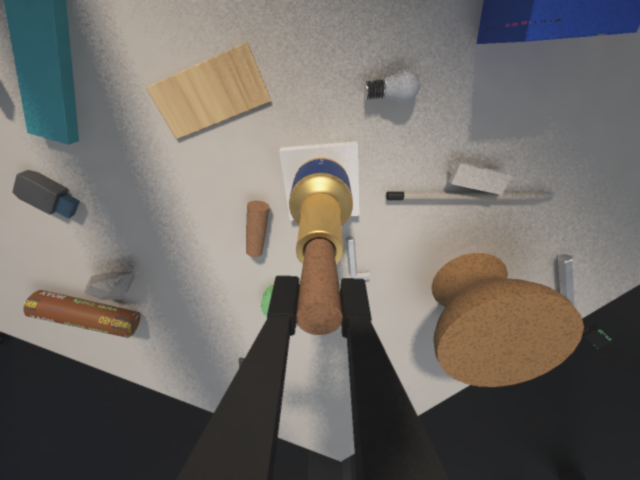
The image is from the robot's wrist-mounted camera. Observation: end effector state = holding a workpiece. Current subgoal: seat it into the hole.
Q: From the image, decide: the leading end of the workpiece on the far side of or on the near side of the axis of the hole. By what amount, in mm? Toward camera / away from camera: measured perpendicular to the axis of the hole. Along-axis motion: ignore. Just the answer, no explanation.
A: 2 mm to the near side
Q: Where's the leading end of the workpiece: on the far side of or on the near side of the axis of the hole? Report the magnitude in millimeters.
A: 2 mm to the near side
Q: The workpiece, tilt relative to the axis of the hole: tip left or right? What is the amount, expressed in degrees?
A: 1° left
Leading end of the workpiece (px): (319, 250)
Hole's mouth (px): (319, 251)
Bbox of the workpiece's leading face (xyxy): [305, 238, 333, 262]
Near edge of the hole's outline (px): (319, 237)
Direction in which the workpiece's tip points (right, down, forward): [0.00, -0.53, 0.85]
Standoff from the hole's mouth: 2 mm
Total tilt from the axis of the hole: 1°
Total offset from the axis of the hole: 2 mm
